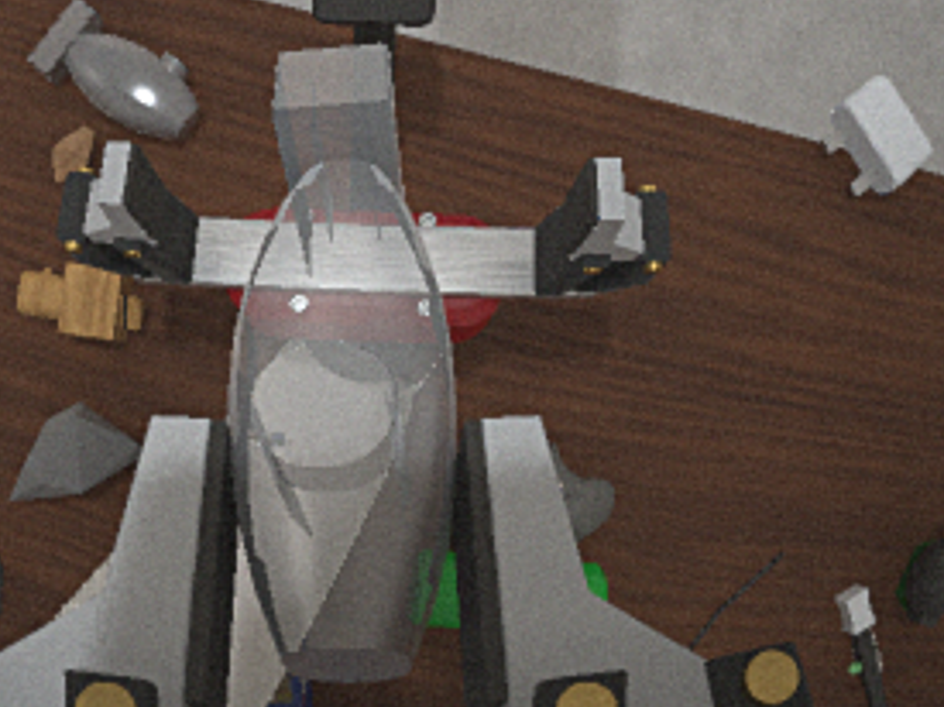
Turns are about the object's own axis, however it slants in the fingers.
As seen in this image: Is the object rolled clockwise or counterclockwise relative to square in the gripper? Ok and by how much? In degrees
counterclockwise, 6.5°

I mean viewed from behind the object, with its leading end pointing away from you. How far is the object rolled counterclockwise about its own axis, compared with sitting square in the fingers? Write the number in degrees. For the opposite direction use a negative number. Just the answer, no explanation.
6.5
